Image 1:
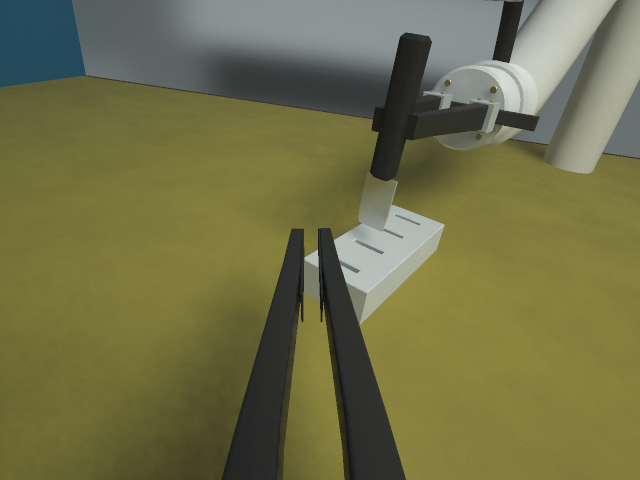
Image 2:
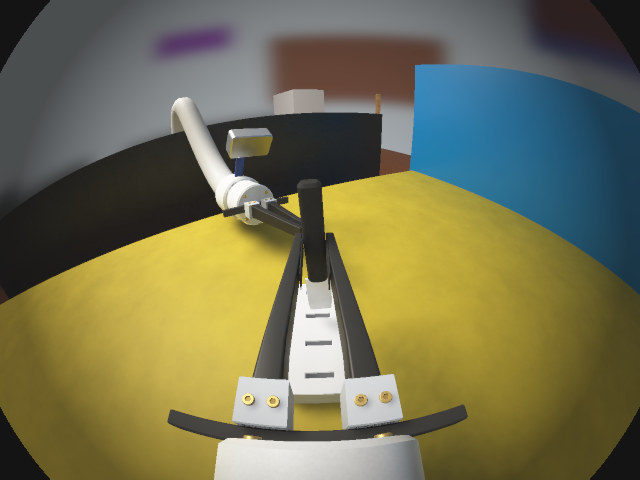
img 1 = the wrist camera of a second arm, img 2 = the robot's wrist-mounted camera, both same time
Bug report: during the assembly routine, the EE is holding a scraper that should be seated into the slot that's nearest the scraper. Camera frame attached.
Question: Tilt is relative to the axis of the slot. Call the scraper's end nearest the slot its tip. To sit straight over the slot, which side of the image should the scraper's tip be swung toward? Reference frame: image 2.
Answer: Left
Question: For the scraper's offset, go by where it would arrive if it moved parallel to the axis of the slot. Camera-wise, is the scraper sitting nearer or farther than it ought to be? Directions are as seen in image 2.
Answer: nearer
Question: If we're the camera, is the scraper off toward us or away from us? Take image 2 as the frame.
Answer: toward us
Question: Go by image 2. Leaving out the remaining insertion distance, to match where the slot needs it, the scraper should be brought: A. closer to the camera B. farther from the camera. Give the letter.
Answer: B
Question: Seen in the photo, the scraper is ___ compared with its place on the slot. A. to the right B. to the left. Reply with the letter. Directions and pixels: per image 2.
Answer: A
